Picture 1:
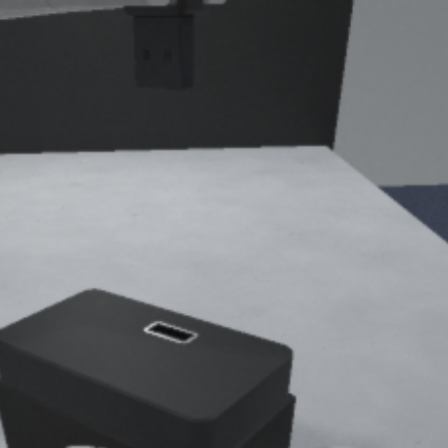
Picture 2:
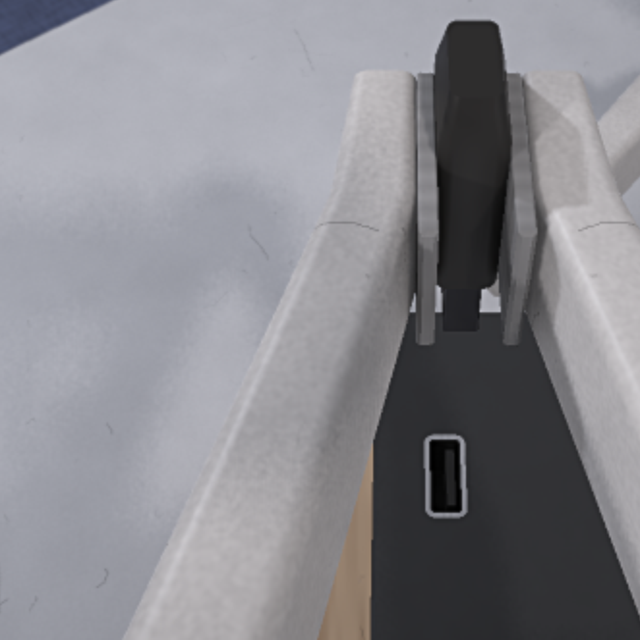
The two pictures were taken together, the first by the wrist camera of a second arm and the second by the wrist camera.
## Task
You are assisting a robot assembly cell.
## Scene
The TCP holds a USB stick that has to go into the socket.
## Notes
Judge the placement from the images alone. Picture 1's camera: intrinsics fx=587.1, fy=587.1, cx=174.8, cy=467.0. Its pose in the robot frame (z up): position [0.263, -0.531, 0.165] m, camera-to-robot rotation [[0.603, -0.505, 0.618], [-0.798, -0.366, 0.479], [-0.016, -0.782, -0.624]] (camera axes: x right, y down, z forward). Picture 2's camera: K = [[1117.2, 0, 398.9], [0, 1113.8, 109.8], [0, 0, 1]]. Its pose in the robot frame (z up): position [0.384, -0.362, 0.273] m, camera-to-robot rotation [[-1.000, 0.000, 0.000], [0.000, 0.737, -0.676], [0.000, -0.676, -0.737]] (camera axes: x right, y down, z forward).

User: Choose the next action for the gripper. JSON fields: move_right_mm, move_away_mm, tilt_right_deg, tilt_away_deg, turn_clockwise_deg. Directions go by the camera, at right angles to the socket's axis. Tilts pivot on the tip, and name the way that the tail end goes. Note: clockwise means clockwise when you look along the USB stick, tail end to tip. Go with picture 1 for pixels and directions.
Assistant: {"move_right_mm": 0.1, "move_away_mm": 0.0, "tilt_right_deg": 0, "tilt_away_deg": 0, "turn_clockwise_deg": 0}
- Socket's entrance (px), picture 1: (170,332)
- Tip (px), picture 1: (164,87)
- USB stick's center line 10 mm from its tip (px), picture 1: (163,27)
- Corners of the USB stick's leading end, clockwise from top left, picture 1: (135,87), (149,85), (194,88), (181,90)
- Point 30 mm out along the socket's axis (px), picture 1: (168,213)
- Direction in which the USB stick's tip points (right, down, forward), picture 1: [0.02, 0.78, 0.62]
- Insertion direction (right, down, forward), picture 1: [0.02, 0.78, 0.62]
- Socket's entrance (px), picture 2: (445,475)
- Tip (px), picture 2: (458,292)
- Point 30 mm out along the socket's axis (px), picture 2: (451,386)
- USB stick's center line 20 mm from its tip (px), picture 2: (465,197)
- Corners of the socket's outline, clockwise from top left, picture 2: (429,439), (459,439), (462,512), (430,512)
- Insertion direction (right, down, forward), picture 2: [0.00, 0.68, 0.74]
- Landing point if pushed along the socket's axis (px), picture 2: (445,475)
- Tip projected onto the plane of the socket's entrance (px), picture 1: (170,332)
